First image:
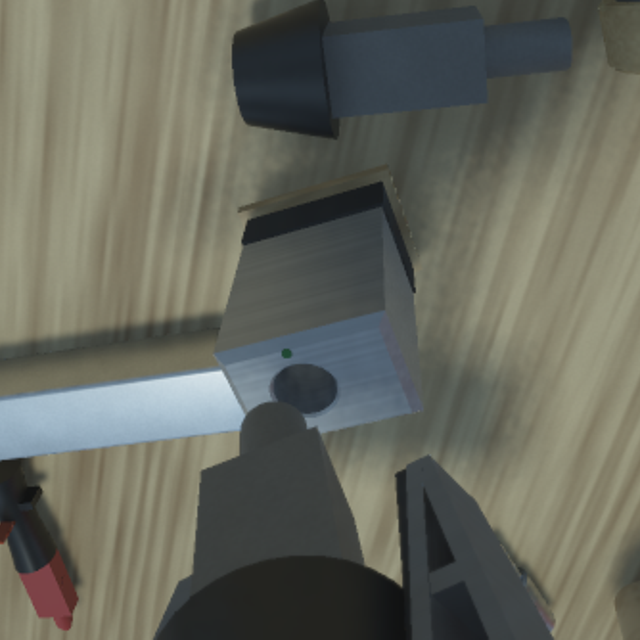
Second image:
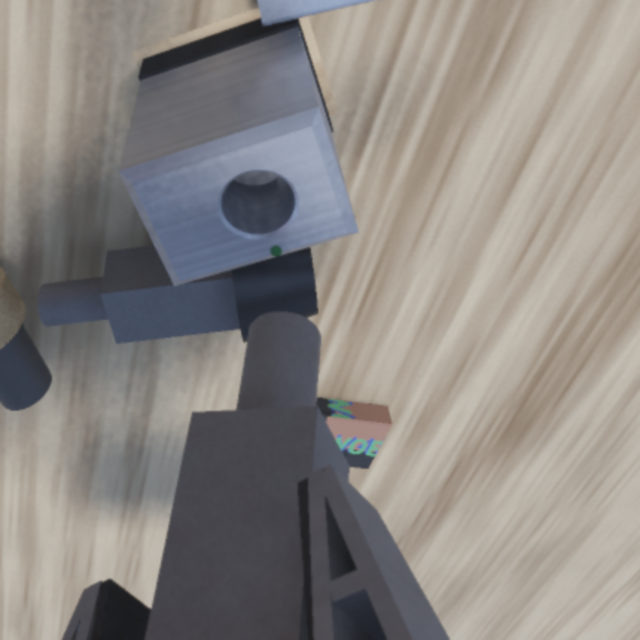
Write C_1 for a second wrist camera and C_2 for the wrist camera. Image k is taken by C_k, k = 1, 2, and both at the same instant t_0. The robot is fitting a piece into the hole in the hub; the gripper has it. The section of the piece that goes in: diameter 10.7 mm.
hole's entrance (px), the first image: (304, 391)
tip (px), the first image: (273, 430)
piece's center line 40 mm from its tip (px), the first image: (289, 622)
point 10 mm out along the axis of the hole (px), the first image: (300, 430)
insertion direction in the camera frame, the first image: [0.06, -0.45, 0.89]
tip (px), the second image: (285, 332)
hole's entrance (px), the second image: (258, 205)
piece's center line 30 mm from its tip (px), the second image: (260, 539)
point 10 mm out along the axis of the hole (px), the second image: (260, 239)
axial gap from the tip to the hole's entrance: 20.0 mm
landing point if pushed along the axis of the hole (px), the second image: (277, 254)
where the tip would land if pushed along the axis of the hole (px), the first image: (285, 349)
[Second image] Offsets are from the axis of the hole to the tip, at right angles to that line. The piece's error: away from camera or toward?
Away from the camera.
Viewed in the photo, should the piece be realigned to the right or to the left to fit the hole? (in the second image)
Left
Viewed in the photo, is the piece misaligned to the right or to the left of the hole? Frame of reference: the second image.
Right
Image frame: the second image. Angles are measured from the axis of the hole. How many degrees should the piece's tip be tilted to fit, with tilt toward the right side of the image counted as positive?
-10.5°
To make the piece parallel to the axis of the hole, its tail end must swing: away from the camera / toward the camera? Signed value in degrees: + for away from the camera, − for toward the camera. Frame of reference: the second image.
-13.7
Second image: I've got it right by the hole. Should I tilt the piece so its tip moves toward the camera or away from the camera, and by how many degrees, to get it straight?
Tip away from the camera, 13.7°
